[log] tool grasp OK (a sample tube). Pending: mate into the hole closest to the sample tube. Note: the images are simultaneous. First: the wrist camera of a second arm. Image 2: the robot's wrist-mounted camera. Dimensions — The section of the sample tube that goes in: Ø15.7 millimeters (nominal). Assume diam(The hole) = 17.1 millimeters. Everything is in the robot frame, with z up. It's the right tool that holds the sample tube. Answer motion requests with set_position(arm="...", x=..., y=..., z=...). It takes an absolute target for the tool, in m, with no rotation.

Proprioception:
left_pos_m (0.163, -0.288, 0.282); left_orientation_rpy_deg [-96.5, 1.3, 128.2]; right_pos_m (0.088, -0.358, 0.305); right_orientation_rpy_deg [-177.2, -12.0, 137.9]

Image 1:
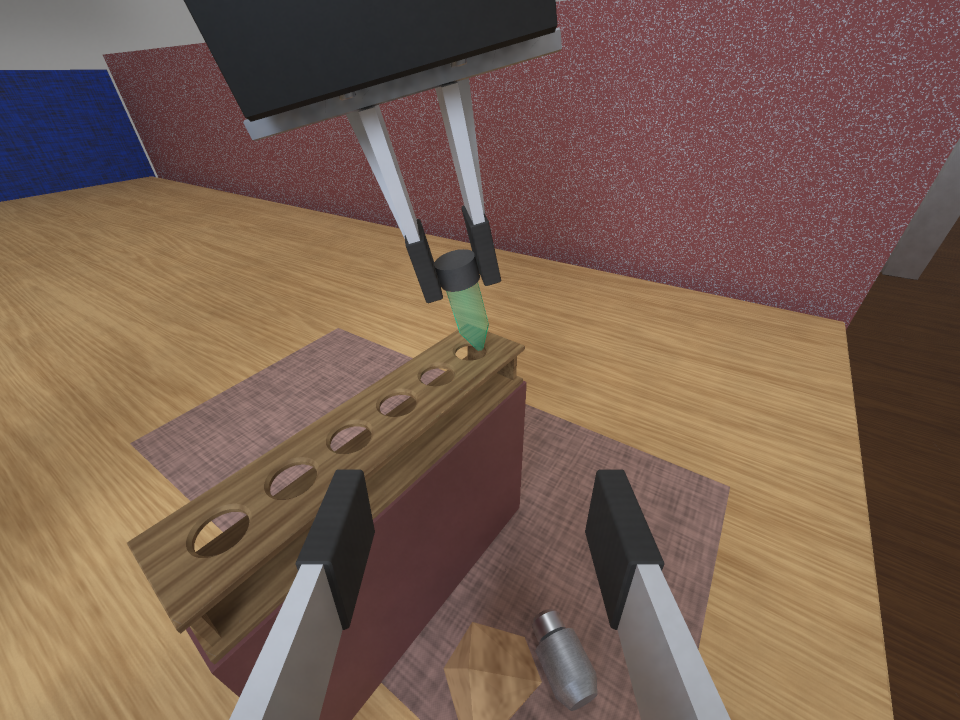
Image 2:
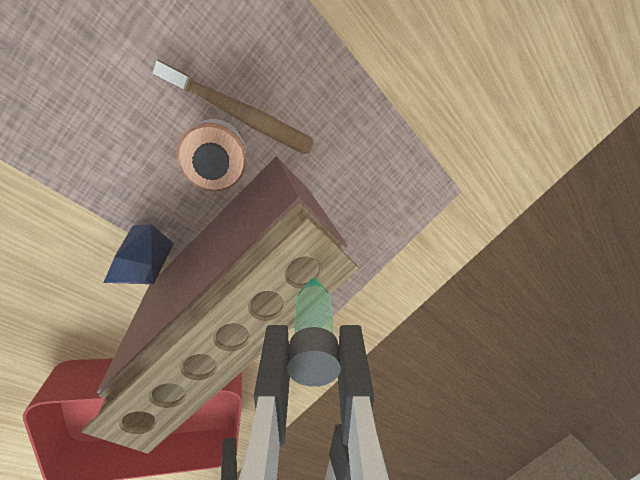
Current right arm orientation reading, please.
[-177.2, -12.0, 137.9]

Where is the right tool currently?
(0.088, -0.358, 0.305)

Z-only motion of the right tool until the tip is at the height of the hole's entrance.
set_position(arm="right", x=0.088, y=-0.358, z=0.302)
